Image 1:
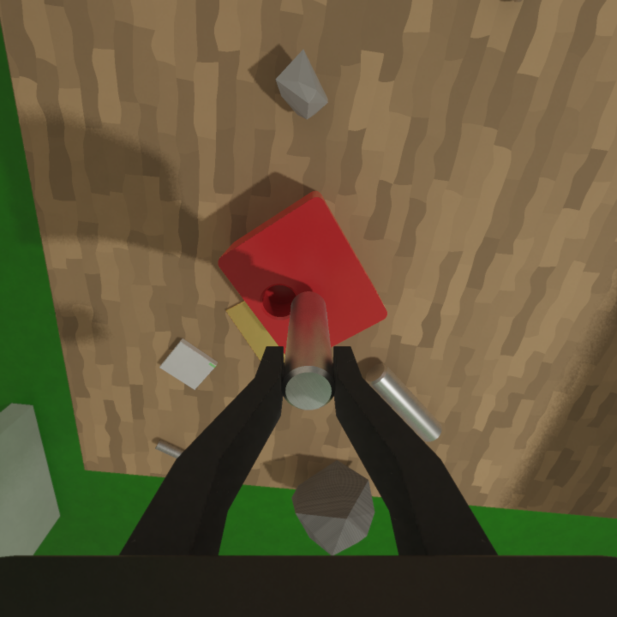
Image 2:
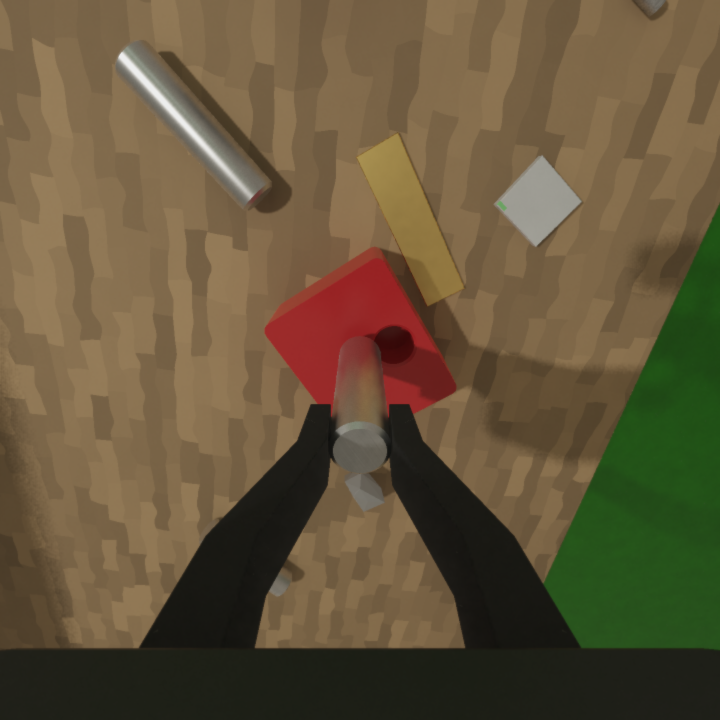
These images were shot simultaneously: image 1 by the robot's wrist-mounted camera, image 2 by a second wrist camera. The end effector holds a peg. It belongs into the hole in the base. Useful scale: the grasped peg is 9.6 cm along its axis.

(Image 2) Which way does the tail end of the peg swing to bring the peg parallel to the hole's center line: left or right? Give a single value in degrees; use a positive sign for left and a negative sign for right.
0
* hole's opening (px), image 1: [279, 302]
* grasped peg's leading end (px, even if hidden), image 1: [308, 306]
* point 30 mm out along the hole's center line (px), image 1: [276, 320]
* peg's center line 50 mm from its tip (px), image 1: [308, 341]
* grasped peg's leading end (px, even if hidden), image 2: [359, 354]
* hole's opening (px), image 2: [394, 346]
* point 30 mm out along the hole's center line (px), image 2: [398, 366]
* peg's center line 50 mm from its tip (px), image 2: [359, 394]
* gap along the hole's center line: 10.2 mm
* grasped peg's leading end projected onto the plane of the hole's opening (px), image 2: [359, 347]
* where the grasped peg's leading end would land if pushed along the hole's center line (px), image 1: [308, 301]
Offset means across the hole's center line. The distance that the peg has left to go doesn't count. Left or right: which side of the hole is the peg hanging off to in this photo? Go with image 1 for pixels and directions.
right
